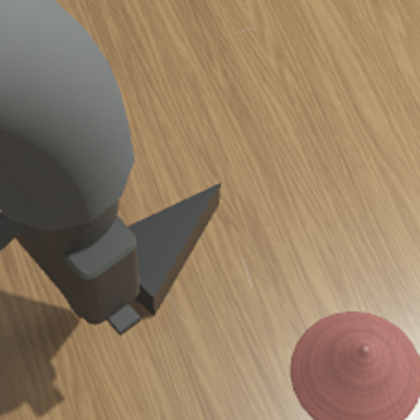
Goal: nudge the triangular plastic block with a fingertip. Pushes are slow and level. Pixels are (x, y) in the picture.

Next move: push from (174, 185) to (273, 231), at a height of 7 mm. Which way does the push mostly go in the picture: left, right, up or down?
right

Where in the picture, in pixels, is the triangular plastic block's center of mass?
(157, 250)

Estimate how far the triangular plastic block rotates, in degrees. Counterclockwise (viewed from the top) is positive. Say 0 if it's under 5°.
-26
